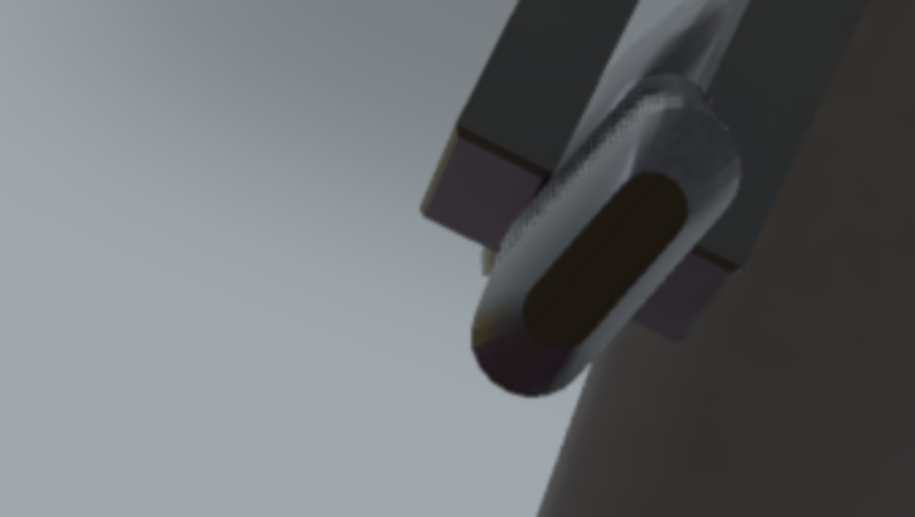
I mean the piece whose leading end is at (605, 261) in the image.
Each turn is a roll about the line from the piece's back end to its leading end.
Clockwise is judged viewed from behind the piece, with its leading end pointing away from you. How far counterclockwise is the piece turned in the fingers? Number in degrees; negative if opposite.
15
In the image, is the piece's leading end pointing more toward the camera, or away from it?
Toward
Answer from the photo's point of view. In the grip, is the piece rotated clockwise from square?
Yes
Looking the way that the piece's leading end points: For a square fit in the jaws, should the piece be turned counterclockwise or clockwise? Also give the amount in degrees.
Clockwise, 15°
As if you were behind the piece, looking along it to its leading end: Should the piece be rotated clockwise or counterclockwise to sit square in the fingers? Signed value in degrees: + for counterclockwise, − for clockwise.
-15
